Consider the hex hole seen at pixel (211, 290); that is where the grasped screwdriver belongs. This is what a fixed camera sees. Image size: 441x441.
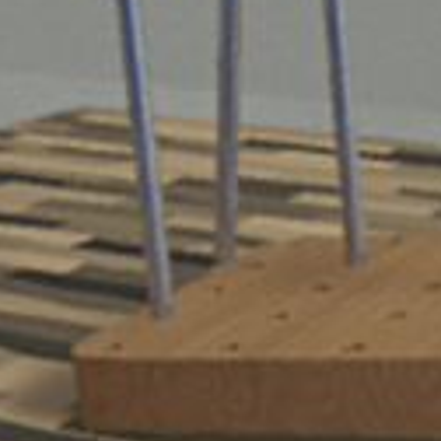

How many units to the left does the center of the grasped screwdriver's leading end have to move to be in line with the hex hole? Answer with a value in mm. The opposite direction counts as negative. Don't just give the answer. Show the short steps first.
Leading end at (224,261), hex hole at (211,290)
Gap along the axis ≈ 5.0 mm
Pushed straight in, it lands at (226,281)
Its miss has a component of 16.2 px to the right
Scale that way ≈ 4.11 px/mm
Offset = 16.2 / 4.11 = 3.9 mm
Answer: 3.9
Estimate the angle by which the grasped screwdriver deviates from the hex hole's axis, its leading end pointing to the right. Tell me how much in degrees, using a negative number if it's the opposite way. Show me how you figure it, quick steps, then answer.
Leading end at (224,261)
50 mm back along its center line: (229,56)
If it were straight, that would be at (203,57)
The difference has a component of 25.0 px to the right
At about 4.2 px/mm, that's 25.0 / 4.2 = 6.0 mm
Its tail end leans asin(6.0 / 50) = 7° that way, so its leading end points to the left
Answer: -7
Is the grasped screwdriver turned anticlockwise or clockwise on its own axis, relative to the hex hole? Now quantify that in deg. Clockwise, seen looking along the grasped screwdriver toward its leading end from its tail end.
Unclear from this view: probably between 14 deg clockwise and 59 deg anticlockwise. A closer look or another angle would help.
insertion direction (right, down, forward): [0.12, 0.97, 0.22]
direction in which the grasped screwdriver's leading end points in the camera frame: [0.00, 0.96, 0.28]
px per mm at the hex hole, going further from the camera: 0.8
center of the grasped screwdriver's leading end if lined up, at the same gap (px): (209,269)
